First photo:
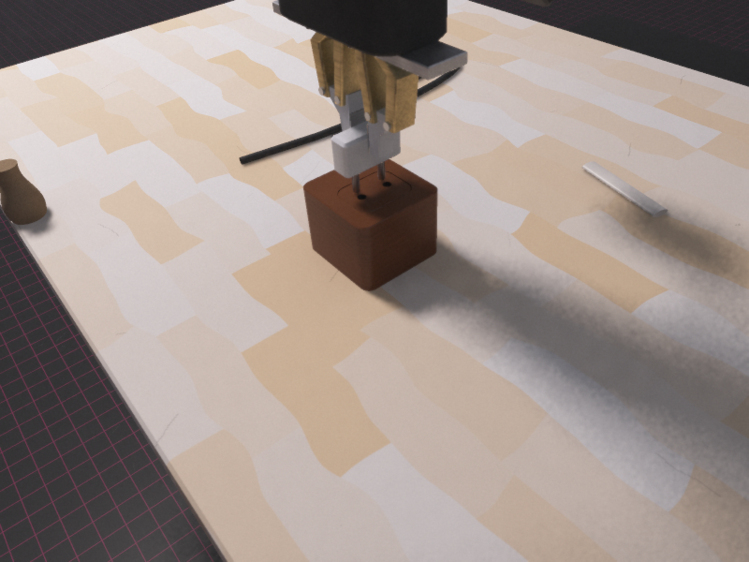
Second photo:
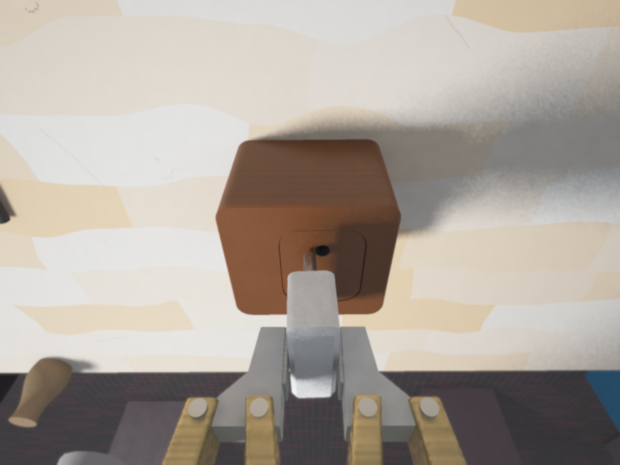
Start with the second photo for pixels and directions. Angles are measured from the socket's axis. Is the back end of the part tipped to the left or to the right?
right
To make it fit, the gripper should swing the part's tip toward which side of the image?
Right
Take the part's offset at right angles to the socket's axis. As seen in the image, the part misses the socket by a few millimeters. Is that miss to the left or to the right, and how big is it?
To the left, 4.6 mm
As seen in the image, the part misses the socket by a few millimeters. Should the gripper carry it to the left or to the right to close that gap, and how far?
To the right, 4.6 mm
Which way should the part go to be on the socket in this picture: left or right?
right
